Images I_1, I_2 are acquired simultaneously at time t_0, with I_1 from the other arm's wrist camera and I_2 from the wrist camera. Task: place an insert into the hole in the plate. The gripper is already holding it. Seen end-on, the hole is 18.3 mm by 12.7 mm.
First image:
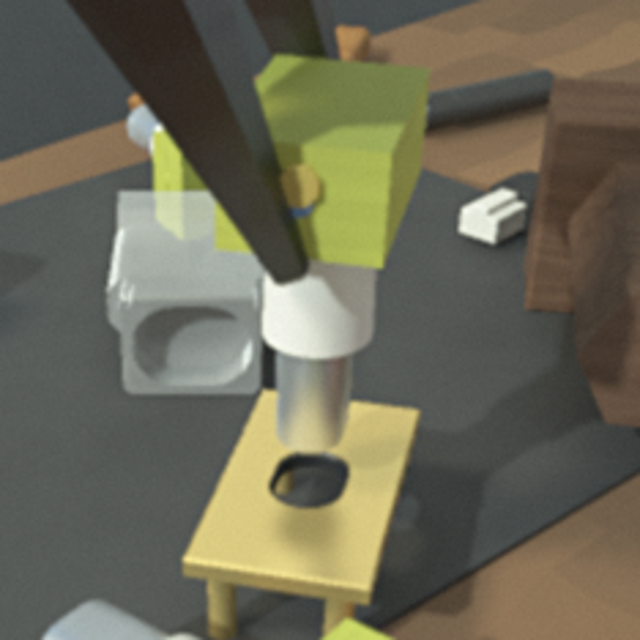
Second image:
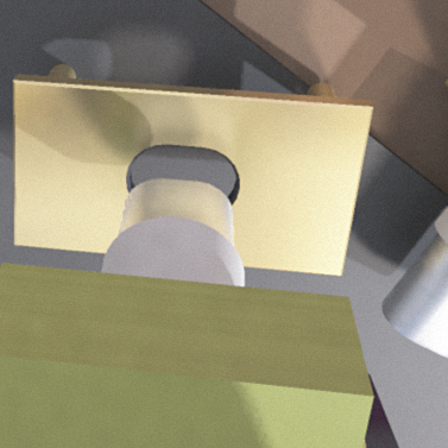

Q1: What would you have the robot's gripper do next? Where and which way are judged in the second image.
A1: It's lined up and straight, so push it straight in.

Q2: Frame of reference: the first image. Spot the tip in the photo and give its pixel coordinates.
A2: (312, 428)

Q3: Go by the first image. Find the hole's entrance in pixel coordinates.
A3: (309, 478)

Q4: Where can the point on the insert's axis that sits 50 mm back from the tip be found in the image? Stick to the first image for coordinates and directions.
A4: (326, 145)

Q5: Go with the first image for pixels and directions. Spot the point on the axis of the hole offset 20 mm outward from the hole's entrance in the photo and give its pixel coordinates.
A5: (314, 381)

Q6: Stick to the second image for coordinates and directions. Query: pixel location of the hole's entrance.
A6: (182, 182)

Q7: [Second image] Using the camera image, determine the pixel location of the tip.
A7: (178, 211)

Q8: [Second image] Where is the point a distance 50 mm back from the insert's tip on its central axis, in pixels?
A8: (159, 426)

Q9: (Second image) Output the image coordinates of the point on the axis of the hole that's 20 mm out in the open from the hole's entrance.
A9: (177, 241)

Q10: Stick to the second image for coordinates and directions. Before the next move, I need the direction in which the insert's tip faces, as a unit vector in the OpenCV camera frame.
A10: [0.13, -0.42, 0.90]

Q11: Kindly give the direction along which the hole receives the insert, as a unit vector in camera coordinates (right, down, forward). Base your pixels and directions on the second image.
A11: [0.13, -0.43, 0.90]

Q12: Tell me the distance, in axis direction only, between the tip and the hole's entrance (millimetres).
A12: 10.4 mm

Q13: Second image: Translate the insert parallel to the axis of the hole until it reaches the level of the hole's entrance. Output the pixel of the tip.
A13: (180, 182)

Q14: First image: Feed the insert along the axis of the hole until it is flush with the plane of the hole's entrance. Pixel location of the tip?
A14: (310, 477)
